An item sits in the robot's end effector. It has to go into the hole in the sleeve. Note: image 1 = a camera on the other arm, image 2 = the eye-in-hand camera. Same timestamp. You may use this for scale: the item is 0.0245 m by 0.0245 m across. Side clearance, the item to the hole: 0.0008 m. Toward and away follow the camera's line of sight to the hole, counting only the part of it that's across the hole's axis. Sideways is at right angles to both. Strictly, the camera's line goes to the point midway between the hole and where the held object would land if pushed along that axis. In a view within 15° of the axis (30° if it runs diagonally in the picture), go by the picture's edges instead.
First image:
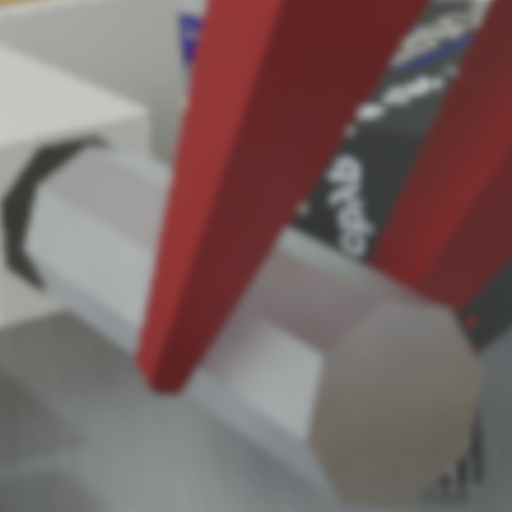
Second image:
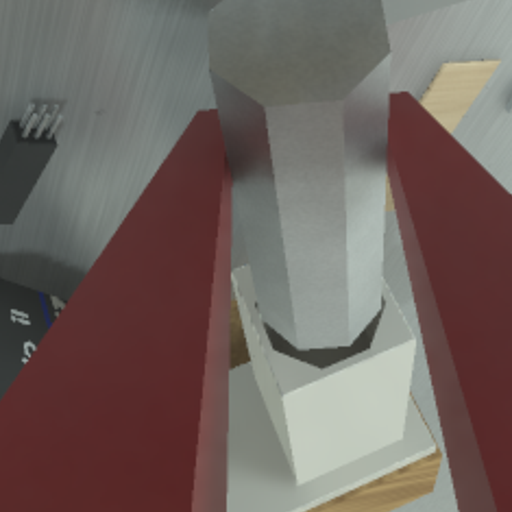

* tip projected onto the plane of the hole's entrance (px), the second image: [319, 307]
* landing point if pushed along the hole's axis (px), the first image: [76, 212]
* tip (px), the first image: [99, 226]
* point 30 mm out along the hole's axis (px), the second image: [315, 238]
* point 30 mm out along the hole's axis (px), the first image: [158, 267]
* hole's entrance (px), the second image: [320, 303]
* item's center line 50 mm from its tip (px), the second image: [307, 159]
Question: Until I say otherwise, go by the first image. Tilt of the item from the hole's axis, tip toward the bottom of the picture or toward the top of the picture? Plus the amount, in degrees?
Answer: 0°
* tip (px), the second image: [318, 290]
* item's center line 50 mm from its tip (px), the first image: [259, 322]
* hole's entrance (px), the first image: [74, 217]
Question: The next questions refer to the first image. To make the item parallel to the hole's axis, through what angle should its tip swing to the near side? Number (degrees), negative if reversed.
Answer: -1
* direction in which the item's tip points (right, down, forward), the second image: [0.09, 0.63, 0.77]
